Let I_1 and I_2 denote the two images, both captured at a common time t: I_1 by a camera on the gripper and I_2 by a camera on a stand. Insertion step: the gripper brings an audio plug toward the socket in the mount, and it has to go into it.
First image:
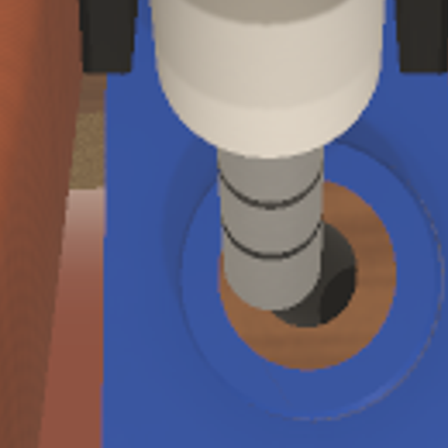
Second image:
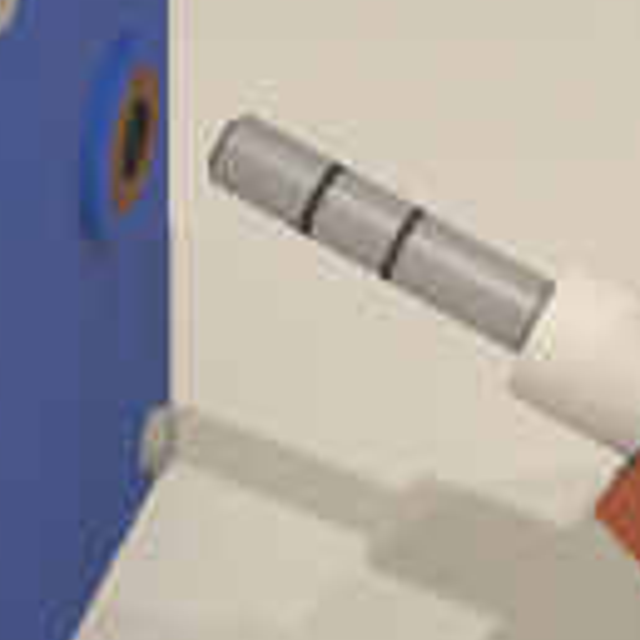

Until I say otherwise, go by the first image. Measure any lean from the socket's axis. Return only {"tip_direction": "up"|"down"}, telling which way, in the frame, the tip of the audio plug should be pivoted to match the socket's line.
{"tip_direction": "up"}
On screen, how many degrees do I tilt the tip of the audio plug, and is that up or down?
16°, up
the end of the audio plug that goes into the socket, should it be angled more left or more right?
right
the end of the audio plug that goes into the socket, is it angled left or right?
left
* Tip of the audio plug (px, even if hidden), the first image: [272, 267]
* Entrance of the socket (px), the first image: [306, 272]
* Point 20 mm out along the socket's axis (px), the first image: [256, 237]
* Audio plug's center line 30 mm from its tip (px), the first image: [268, 50]
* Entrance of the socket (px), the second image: [134, 139]
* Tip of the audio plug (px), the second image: [222, 143]
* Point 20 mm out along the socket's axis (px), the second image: [372, 183]
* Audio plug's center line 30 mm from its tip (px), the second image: [546, 324]
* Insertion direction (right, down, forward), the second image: [-0.94, -0.17, 0.31]
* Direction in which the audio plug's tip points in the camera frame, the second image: [-0.84, -0.47, 0.26]
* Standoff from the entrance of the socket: 7.0 mm
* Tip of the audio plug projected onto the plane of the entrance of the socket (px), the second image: [139, 128]
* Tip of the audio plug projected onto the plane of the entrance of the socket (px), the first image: [289, 278]
